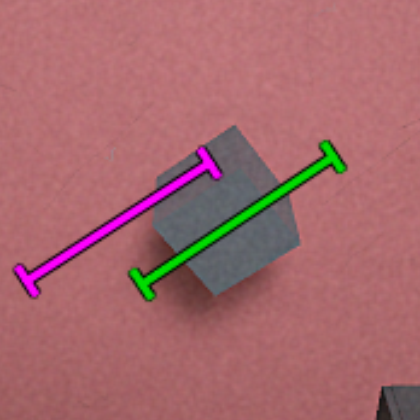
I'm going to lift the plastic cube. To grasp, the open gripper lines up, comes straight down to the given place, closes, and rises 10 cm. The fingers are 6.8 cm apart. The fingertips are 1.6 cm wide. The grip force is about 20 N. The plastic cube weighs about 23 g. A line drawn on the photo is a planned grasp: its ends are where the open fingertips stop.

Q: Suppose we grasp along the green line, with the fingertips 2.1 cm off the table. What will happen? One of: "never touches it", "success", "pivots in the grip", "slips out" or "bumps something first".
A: success
